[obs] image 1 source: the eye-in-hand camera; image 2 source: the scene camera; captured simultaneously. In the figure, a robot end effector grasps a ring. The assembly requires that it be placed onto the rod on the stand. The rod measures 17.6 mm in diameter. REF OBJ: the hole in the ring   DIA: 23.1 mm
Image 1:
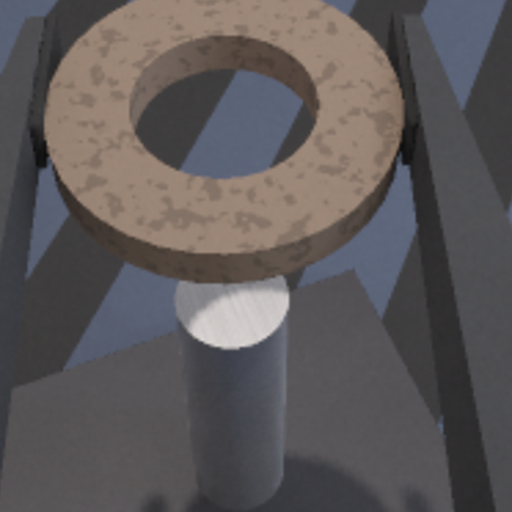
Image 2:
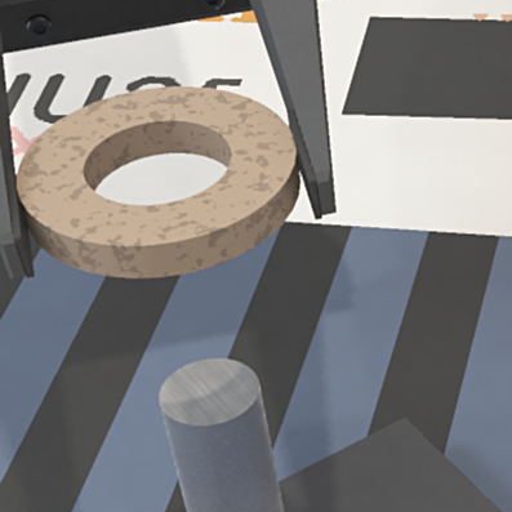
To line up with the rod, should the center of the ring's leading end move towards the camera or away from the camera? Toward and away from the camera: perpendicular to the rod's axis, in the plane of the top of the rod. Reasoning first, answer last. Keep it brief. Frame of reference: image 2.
Image 2: leading end at [165, 194], rod at [209, 391]
Image 1: leading end at [225, 136], rod at [231, 297]
Let g be the gap along the axis, d the offset away from image 2's camera, and s the offset to the right in image 2
s ≈ -0.1 mm
In image 2 it looks 32.4 mm out along the axis: 0.75 g + 0.66 d = 32.4
In image 1 it looks 19.9 mm out along the axis: 0.52 g - 0.85 d + 0.03 s = 19.9
Solving: g = 41.5 mm, d = 2.0 mm
Final answer: towards

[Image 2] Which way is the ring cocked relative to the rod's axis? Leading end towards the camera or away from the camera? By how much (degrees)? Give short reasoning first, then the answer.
If it were straight, the ring would be seen about 55° from end-on
It's seen about 55° from end-on
Its top leans 55 - 55 = 0°
Final answer: 0°
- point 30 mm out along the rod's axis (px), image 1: [226, 178]
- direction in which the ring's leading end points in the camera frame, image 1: [0.00, 0.67, 0.74]
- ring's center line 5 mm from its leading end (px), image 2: [159, 169]
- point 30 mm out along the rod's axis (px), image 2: [179, 257]
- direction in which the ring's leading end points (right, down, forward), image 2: [0.00, 0.72, 0.69]
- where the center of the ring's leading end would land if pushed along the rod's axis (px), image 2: [207, 384]
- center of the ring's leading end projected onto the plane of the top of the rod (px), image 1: [232, 308]
